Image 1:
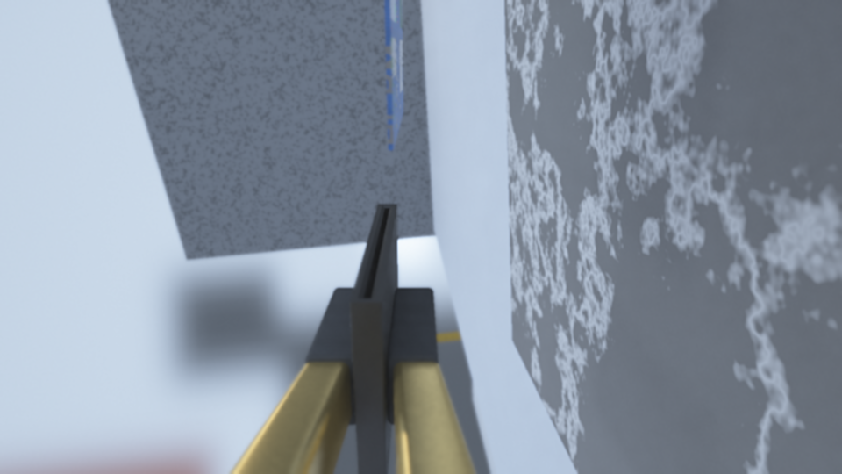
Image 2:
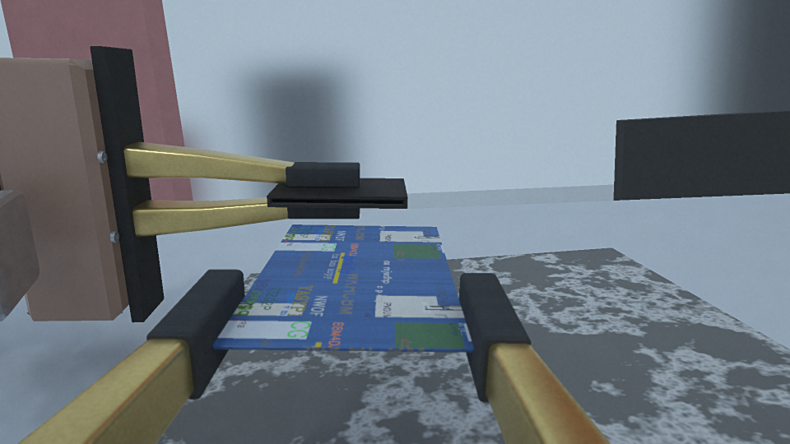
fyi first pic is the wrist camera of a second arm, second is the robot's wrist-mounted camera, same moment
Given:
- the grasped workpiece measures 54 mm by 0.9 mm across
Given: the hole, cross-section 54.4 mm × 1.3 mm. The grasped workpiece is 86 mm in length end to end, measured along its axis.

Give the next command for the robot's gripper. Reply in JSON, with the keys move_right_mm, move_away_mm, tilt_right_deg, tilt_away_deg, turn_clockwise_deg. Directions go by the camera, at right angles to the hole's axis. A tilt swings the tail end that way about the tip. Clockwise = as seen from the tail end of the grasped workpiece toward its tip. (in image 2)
{"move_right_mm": -12.4, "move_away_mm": -1.0, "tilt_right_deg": 1, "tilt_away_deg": 0, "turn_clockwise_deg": 0}

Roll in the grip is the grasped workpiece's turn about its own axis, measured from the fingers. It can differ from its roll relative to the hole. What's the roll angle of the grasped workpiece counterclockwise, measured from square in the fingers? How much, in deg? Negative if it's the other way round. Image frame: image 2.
0
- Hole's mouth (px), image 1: (379, 240)
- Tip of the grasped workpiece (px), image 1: (397, 127)
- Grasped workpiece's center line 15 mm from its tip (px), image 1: (396, 54)
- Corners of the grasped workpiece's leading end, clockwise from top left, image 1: (399, 113), (403, 113), (393, 149), (388, 149)
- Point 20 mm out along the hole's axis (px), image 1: (376, 145)
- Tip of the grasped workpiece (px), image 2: (364, 226)
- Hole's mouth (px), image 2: (337, 202)
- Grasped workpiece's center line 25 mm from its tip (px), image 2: (360, 249)
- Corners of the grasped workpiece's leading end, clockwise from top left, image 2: (296, 224), (432, 226), (432, 228), (296, 226)
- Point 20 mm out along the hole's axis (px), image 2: (333, 215)
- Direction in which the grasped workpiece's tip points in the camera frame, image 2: [-0.01, -0.29, 0.96]
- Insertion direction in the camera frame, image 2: [-0.03, -0.29, 0.96]
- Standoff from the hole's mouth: 22.0 mm
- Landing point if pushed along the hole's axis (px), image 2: (366, 210)
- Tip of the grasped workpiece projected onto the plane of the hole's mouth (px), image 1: (398, 223)

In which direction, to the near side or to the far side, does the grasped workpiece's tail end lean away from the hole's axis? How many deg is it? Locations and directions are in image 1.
1° to the near side

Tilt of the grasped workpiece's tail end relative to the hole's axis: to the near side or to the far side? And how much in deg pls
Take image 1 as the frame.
1° to the near side
